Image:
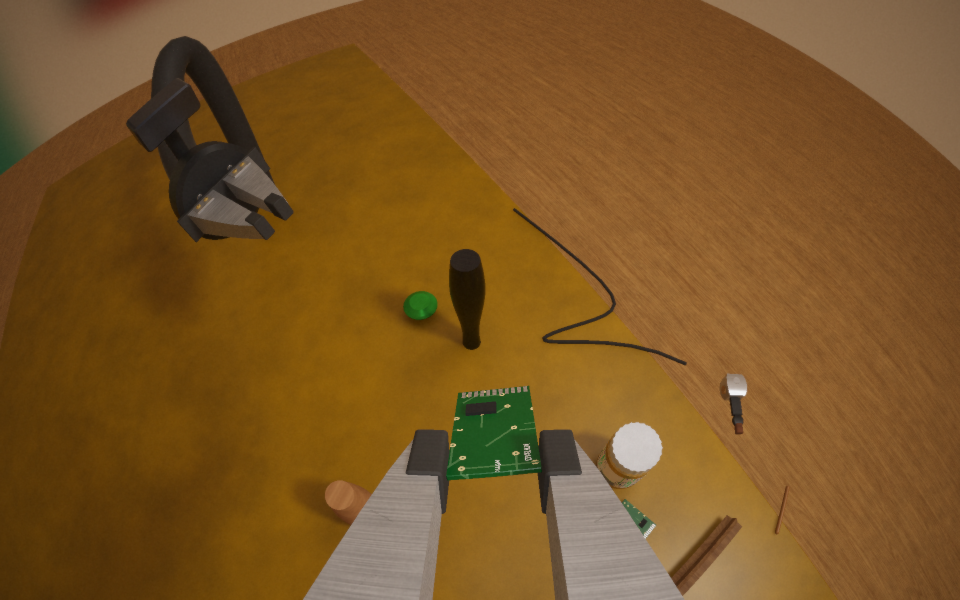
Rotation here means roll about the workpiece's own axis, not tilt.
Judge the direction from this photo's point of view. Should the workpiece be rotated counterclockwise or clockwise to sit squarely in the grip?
clockwise

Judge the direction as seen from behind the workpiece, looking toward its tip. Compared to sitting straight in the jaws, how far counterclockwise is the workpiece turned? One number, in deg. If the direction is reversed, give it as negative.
7

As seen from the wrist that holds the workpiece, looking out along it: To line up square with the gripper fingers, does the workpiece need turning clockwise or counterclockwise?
clockwise
